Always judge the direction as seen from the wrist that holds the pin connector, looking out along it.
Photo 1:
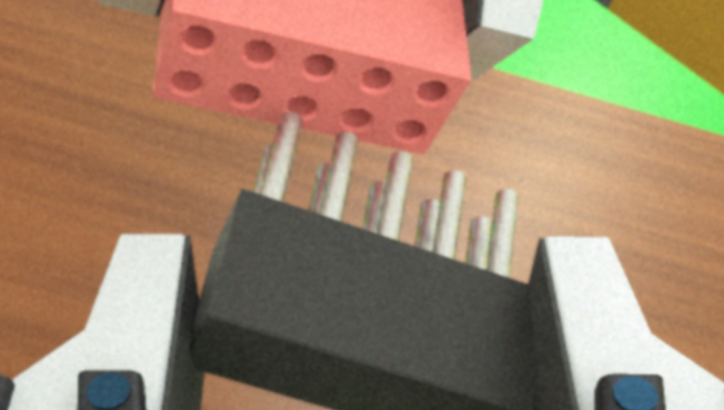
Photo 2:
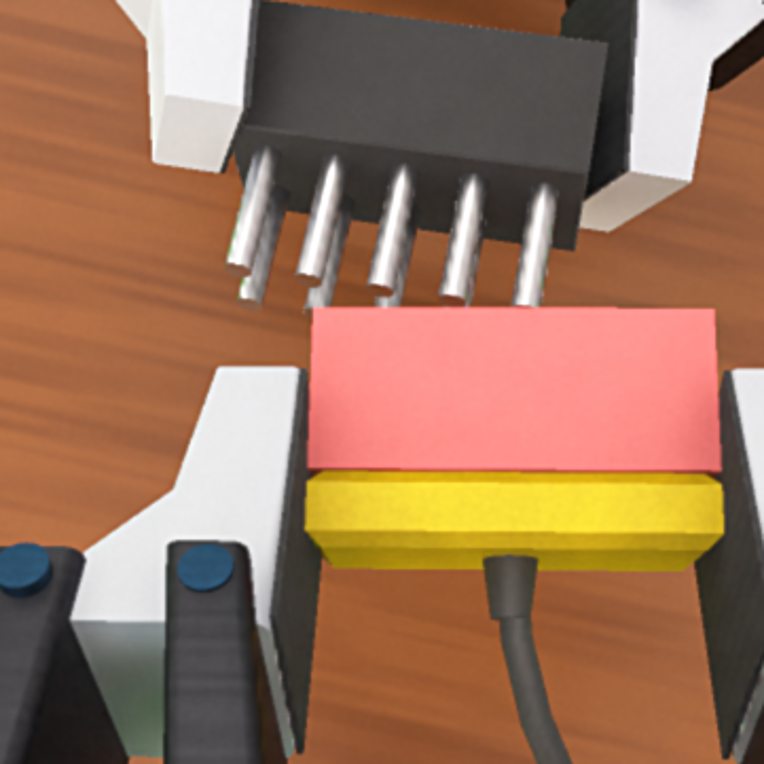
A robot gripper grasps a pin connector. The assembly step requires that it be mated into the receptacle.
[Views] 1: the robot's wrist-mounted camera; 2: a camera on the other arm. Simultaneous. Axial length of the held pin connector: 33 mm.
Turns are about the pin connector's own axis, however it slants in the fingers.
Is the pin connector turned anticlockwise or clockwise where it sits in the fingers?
clockwise
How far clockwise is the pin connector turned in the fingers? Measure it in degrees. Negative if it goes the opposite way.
18
